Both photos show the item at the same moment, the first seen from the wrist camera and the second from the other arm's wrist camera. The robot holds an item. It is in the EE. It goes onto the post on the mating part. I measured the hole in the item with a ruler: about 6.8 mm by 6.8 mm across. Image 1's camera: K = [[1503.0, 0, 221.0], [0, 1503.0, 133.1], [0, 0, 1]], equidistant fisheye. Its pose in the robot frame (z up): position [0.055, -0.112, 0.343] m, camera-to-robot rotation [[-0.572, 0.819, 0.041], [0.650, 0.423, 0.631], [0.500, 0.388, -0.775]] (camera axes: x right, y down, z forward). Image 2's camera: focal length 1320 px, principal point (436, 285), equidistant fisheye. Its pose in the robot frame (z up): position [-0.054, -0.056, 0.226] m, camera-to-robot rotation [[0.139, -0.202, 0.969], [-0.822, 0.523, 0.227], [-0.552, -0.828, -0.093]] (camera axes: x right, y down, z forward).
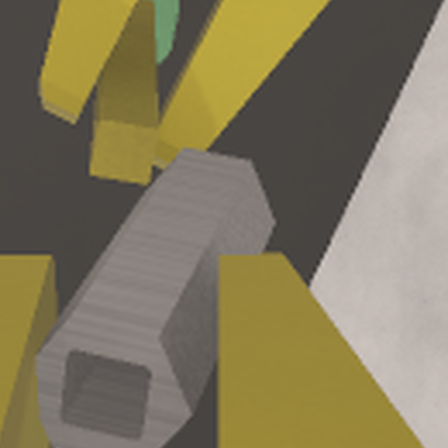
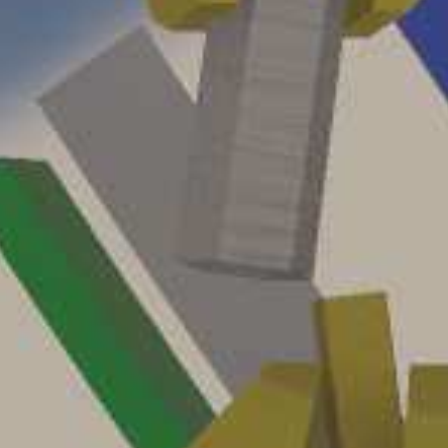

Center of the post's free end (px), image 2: (348, 296)
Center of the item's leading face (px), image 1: (209, 207)

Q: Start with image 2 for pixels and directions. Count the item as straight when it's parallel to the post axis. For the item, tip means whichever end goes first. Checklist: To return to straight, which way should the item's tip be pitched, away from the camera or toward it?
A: The tip should be pitched 2.2° away from the camera.

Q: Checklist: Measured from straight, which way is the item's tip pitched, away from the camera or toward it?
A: The tip is pitched 2.2° toward the camera.
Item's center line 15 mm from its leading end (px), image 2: (263, 121)

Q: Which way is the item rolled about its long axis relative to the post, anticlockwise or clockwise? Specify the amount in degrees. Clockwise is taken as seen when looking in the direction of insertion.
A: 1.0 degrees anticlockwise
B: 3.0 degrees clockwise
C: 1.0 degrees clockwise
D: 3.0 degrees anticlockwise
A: D

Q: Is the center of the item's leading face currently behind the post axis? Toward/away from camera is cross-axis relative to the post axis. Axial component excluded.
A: Yes

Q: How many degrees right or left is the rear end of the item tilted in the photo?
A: 13.8° right.

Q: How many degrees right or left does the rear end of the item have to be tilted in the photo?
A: 13.8° left.
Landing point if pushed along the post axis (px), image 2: (248, 309)
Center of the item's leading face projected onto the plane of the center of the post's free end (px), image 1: (208, 193)
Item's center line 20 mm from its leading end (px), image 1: (167, 284)
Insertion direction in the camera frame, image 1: [-0.05, -0.36, 0.93]
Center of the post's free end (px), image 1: (124, 152)
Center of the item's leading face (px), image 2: (243, 271)
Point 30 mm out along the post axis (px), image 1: (121, 281)
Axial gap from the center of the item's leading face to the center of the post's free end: 4 mm

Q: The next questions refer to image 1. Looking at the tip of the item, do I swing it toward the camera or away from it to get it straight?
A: Toward

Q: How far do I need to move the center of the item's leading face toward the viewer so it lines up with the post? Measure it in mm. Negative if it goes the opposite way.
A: 5

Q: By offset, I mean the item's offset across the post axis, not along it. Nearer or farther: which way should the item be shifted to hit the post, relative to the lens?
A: Nearer

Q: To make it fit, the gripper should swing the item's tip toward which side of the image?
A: Left

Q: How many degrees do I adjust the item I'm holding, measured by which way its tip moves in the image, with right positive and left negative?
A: -13.5°
